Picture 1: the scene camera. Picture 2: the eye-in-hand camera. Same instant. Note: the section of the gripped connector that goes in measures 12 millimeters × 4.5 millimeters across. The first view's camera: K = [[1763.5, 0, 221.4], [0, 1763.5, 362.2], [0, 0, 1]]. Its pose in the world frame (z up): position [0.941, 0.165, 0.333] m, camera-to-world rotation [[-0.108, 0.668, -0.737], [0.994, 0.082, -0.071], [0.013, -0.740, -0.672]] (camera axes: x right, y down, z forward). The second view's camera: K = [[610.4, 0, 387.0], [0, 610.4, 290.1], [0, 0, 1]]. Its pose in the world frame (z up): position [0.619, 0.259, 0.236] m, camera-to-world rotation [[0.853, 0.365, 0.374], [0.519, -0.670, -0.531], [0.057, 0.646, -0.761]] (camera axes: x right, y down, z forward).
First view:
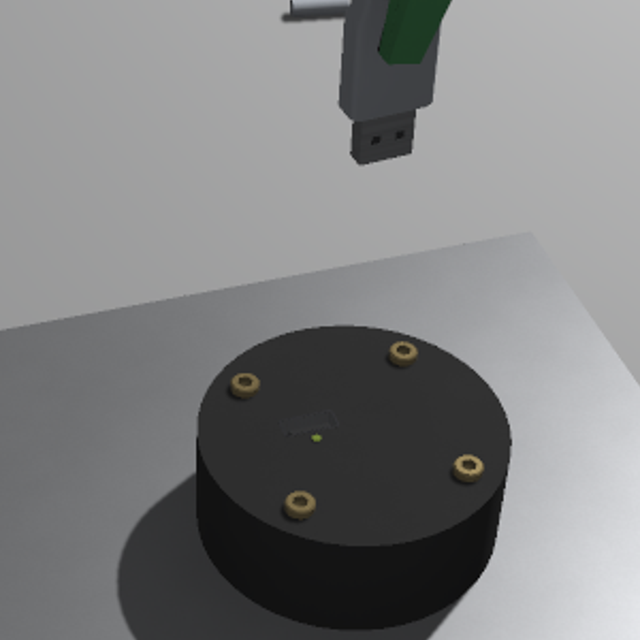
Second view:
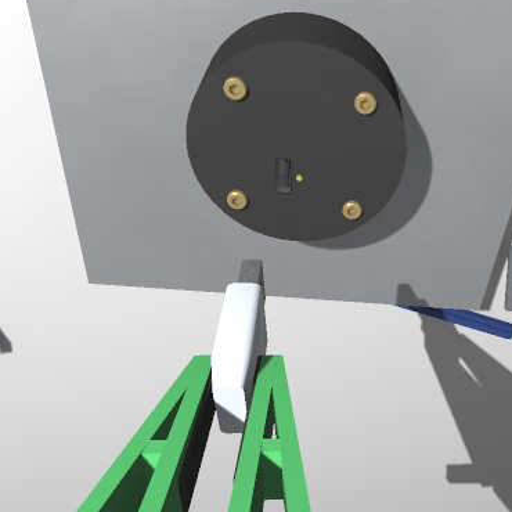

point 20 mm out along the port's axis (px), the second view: (278,208)
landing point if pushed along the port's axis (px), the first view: (358,406)
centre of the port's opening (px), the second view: (283,176)
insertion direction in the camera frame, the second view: [-0.06, -0.65, 0.76]
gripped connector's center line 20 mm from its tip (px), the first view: (388,70)

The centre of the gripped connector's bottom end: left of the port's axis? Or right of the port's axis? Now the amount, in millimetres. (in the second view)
left, 3.5 mm

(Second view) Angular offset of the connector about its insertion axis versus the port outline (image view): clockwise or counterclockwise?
counterclockwise
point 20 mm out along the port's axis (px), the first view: (313,358)
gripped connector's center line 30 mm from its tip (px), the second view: (237,375)
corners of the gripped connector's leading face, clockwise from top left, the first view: (349,154), (402,142), (412,154), (358,166)

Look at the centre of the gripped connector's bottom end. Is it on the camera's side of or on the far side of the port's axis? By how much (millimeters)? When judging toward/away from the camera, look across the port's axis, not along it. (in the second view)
camera's side, 12.5 mm

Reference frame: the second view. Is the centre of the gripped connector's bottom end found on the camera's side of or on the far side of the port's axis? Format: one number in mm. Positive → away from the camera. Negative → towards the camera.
-12.5
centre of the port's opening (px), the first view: (308,423)
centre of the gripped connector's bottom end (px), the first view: (380,154)
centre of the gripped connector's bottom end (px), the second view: (254,279)

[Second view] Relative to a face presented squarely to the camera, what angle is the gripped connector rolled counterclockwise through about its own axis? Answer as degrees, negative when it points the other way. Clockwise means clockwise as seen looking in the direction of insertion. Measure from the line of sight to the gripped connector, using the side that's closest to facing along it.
+12
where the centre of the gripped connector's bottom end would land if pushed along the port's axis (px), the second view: (278,140)
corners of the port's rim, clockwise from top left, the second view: (276,159), (291,160), (290,192), (275,191)
